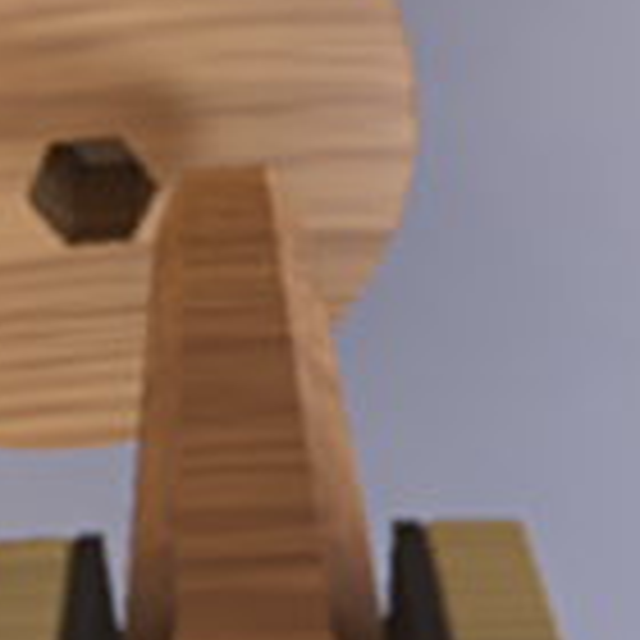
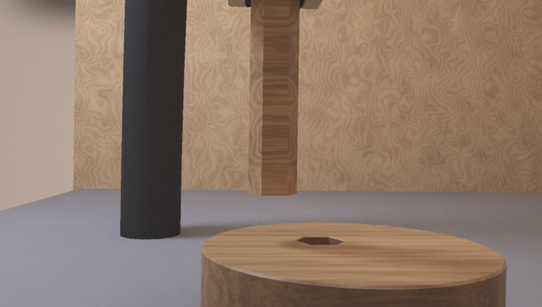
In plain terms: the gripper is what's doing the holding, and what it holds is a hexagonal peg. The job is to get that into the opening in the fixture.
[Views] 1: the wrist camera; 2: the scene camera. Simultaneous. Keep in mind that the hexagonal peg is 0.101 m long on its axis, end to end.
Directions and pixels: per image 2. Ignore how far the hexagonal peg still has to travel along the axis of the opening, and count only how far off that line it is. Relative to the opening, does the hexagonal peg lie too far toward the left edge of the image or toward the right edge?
It lies too far toward the left edge.
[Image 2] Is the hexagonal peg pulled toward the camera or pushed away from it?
pulled
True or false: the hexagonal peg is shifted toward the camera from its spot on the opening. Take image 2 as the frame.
True
